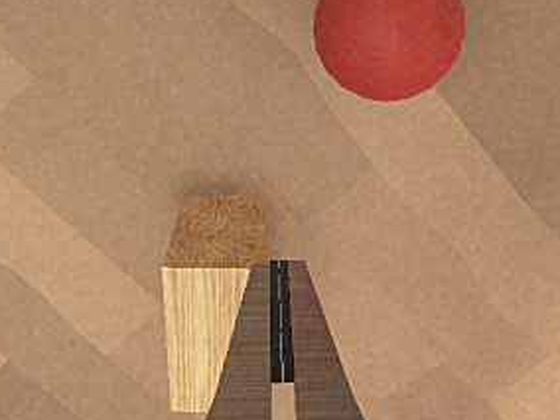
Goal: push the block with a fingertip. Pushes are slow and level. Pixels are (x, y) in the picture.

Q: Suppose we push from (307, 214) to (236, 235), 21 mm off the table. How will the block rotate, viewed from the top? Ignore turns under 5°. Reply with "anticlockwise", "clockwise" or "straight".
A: anticlockwise
